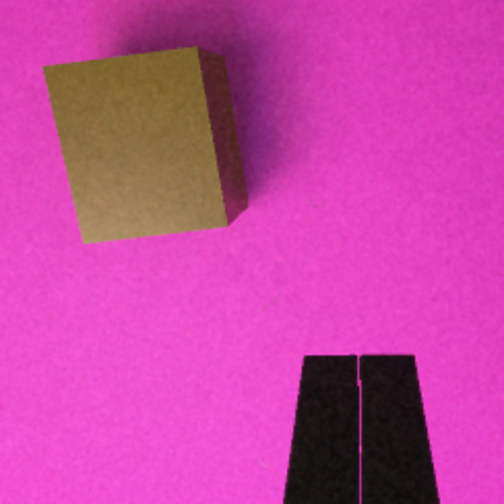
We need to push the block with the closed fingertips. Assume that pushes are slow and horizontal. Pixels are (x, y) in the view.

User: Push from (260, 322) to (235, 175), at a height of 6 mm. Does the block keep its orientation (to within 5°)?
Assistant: No.

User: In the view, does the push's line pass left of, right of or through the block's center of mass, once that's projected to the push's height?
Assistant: Right of it

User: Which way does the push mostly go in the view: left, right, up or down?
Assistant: up
